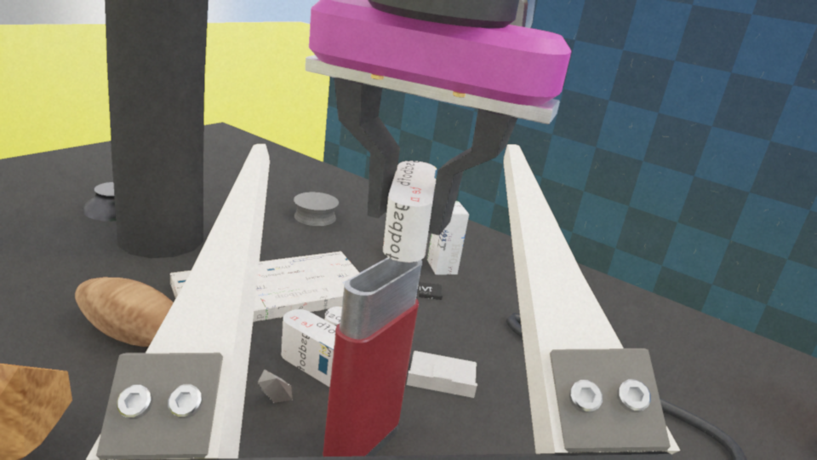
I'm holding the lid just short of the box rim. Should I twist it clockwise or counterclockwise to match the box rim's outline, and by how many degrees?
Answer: Clockwise, 29 degrees.
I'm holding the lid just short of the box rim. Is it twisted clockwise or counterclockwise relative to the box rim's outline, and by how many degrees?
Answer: Counterclockwise, 29 degrees.
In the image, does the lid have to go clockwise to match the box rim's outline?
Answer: Yes.
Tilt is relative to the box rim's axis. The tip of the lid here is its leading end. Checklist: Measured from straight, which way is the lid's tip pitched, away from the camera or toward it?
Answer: The tip is pitched 2° away from the camera.
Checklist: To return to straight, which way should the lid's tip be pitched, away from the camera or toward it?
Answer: The tip should be pitched 2° toward the camera.
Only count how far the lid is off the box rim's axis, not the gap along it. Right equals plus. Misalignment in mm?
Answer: 7.8 mm
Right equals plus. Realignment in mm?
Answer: -7.8 mm
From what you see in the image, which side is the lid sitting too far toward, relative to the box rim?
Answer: The right
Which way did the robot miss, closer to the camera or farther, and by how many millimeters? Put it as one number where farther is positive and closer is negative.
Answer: +18.7 mm
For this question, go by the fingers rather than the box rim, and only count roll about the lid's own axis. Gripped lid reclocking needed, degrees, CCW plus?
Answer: -15°
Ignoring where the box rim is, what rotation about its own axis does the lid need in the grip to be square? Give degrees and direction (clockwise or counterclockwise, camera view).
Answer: 15° clockwise
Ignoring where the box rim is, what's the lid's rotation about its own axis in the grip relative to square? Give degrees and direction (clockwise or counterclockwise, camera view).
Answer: 15° counterclockwise
